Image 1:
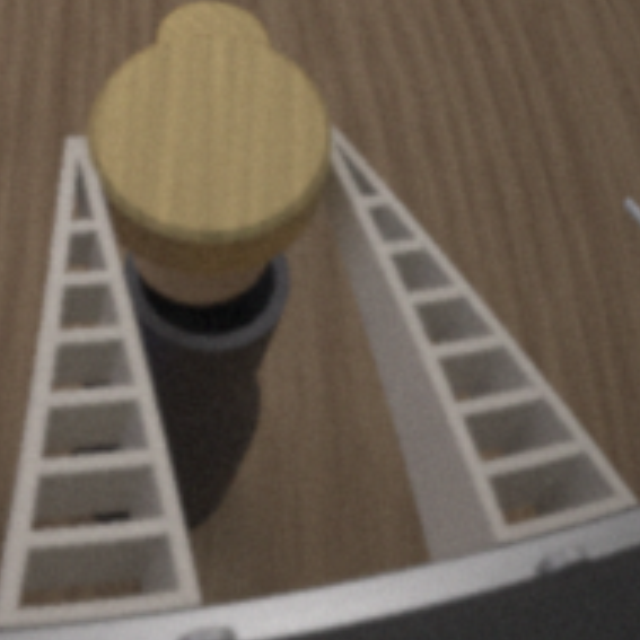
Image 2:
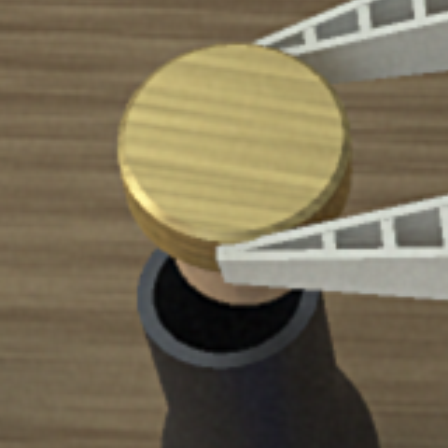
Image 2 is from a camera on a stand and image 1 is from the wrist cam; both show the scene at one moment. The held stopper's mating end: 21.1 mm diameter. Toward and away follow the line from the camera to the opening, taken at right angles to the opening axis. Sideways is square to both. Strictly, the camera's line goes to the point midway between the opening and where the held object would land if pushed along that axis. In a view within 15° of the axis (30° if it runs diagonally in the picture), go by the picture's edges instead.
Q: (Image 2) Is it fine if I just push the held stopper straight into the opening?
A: No. Swing the held stopper's top 3° left and 7° to the far side, pivoting on its bottom. Move the held stopper 4.0 mm left and 5.2 mm to the far side. Then slide it straight in.
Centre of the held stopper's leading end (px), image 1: (201, 238)
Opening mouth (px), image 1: (207, 274)
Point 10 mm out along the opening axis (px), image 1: (216, 239)
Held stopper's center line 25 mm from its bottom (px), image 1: (209, 139)
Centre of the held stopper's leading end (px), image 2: (245, 240)
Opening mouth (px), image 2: (228, 289)
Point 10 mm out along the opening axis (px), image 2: (218, 250)
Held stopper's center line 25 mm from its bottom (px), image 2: (235, 146)
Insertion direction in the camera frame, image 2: [0.03, 0.53, 0.84]
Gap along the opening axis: 18.3 mm
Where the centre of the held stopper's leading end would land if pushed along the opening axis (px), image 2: (262, 312)
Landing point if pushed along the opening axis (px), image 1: (184, 305)
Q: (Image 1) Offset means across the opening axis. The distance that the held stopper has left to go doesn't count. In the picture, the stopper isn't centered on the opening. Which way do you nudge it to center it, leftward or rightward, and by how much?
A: Rightward, 2.2 mm
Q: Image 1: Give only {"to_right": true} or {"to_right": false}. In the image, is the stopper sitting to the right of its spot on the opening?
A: {"to_right": false}
